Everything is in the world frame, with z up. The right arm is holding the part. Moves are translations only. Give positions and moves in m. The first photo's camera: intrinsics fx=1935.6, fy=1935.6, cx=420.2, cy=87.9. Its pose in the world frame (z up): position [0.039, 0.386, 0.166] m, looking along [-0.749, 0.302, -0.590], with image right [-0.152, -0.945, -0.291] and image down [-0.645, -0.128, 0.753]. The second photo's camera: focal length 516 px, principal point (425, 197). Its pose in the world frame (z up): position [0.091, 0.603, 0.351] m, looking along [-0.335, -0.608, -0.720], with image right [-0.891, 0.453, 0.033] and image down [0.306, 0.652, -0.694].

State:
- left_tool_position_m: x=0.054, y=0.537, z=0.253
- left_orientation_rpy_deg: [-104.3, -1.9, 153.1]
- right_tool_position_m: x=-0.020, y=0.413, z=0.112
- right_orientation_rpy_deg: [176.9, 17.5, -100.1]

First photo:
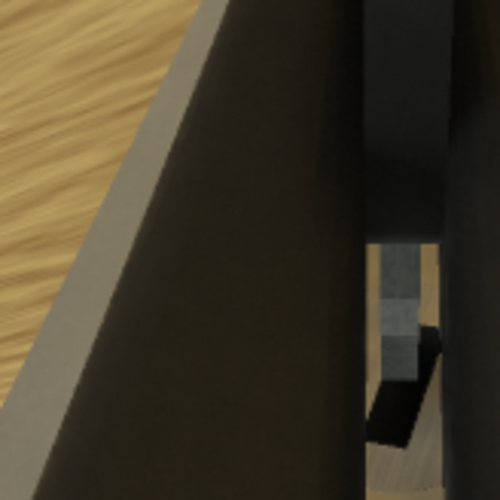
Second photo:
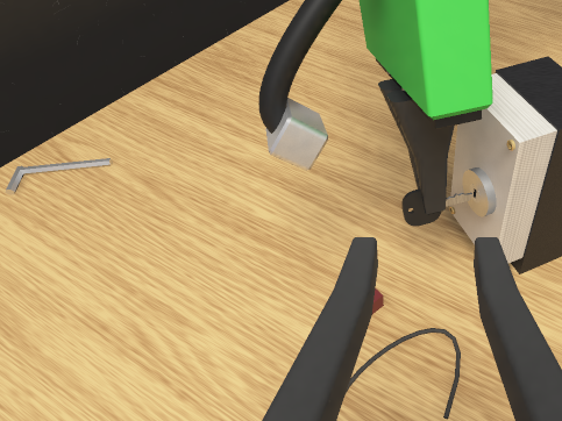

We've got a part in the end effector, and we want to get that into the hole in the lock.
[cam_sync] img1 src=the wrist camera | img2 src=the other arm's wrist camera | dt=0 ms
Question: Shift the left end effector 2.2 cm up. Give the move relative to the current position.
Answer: x=0.000, y=0.000, z=0.022
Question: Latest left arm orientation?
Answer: [-104.3, -1.9, 153.1]
